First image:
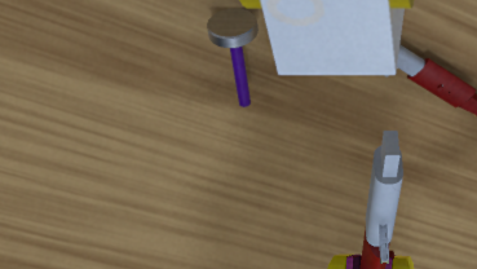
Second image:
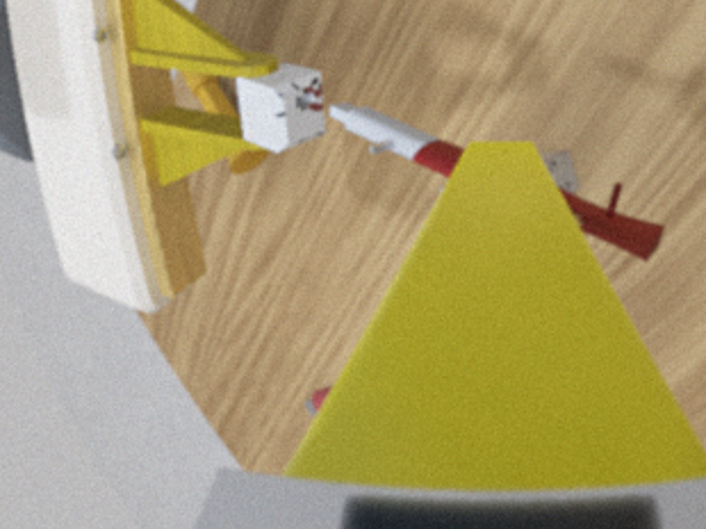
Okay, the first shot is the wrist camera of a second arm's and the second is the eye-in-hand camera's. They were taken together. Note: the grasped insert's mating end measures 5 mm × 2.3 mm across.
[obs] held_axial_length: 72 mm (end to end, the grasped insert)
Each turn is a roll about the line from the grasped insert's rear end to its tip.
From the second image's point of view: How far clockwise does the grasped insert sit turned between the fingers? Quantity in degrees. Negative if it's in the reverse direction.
9
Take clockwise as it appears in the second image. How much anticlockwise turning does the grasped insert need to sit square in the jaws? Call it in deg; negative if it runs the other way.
9
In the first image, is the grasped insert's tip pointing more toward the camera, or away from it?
toward
